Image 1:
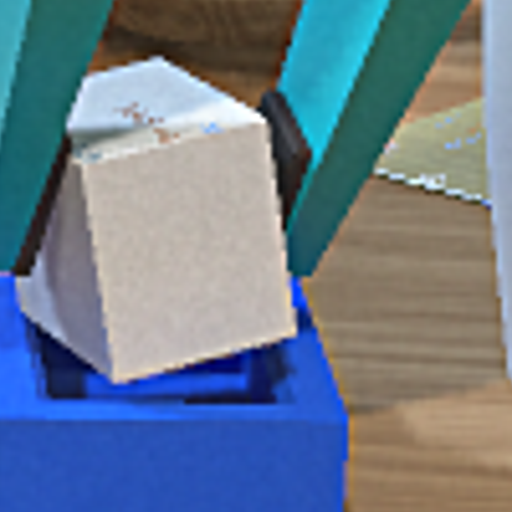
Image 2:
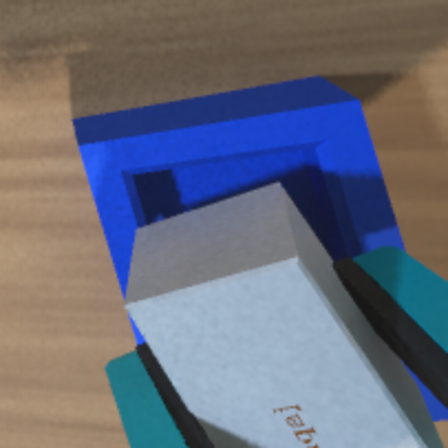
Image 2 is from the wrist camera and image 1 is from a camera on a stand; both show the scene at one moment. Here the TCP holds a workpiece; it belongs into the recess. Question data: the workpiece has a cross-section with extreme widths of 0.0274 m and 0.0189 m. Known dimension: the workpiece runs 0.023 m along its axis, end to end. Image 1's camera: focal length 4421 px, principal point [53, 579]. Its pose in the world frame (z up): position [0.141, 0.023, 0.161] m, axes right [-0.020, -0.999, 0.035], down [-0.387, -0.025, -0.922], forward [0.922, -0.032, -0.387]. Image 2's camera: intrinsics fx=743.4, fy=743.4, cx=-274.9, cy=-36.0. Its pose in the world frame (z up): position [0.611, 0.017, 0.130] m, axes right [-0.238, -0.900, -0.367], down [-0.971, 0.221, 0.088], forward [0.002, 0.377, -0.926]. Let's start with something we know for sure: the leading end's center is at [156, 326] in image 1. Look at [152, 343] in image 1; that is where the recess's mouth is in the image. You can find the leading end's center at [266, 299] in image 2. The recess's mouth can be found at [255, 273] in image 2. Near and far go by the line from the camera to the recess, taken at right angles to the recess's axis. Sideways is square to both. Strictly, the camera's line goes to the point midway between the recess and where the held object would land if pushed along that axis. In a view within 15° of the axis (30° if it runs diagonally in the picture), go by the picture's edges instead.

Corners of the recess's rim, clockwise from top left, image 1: [31, 291], [247, 294], [281, 399], [50, 397]
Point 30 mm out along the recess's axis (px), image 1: [166, 50]
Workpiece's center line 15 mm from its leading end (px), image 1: [133, 181]
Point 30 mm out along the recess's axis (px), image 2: [344, 417]
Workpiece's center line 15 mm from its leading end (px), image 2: [276, 363]
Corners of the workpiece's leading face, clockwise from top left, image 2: [141, 229], [277, 185], [410, 380], [255, 409]
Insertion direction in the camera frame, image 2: [0.37, -0.09, 0.93]
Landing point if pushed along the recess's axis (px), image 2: [260, 289]
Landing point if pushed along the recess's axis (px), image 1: [154, 351]
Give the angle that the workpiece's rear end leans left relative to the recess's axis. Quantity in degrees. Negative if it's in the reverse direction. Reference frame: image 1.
11
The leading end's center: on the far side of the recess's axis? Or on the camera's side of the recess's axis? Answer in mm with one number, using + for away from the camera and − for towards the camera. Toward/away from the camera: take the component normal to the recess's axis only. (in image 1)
-2.2
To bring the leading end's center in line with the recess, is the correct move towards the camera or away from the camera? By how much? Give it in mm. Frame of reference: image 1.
2.2 mm away
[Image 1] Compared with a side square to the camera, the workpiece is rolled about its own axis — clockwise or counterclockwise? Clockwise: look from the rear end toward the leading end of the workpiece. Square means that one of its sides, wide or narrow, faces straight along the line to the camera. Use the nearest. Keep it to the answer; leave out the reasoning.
Counterclockwise
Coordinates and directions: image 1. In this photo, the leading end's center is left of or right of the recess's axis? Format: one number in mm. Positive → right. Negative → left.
0.3
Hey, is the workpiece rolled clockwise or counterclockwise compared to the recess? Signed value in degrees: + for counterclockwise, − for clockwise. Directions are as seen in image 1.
16
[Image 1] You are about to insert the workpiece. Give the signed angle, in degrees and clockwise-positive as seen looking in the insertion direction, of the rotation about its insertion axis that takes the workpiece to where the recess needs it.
+16°
